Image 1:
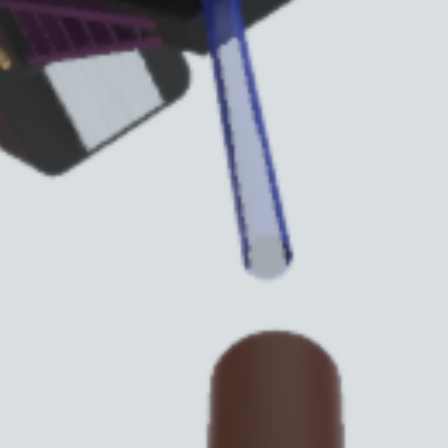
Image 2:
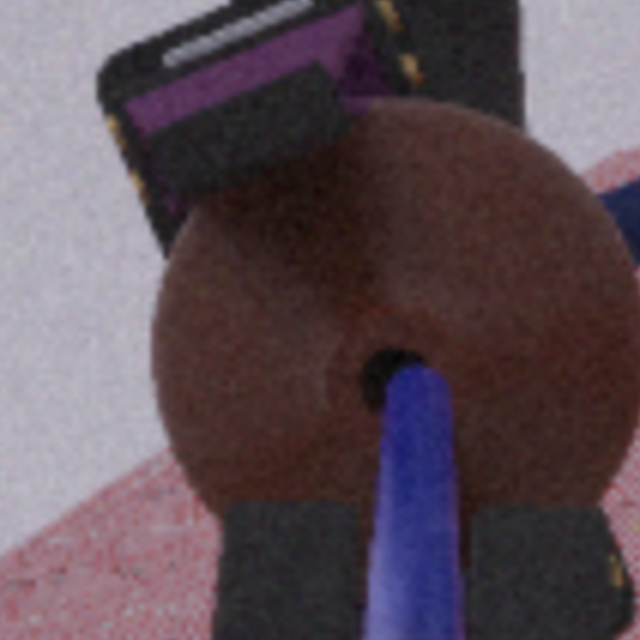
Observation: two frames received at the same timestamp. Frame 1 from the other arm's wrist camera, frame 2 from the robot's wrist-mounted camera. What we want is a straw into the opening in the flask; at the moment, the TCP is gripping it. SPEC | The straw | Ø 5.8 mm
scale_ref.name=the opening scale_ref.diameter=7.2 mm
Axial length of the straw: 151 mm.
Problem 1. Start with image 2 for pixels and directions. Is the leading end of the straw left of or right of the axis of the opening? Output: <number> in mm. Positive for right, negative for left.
2
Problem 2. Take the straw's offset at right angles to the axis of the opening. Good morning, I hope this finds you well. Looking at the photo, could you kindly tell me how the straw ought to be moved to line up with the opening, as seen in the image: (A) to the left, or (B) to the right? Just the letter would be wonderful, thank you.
A
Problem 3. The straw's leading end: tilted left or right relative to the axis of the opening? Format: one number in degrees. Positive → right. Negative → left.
0
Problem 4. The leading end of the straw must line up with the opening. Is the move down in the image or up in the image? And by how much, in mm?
0 mm
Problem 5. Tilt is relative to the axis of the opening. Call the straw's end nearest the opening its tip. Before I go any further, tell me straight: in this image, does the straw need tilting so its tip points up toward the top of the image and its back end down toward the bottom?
No
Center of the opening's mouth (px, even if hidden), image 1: (275, 388)
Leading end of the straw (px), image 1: (267, 257)
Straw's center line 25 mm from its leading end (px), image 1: (252, 173)
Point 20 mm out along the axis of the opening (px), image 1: (275, 296)
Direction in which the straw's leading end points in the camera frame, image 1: [0.08, 0.59, -0.80]
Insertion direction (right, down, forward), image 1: [0.00, 0.62, -0.78]
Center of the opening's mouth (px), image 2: (395, 383)
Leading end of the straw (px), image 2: (418, 398)
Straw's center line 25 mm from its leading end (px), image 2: (417, 443)
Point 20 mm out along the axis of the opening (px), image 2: (394, 394)
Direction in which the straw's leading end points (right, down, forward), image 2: [0.00, -0.27, 0.96]
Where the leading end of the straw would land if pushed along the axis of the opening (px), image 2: (418, 384)
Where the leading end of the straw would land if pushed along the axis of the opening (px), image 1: (266, 371)
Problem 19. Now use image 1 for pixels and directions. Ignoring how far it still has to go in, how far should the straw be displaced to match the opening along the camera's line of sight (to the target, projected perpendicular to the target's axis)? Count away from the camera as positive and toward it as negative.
+2 mm
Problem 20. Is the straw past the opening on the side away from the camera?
No
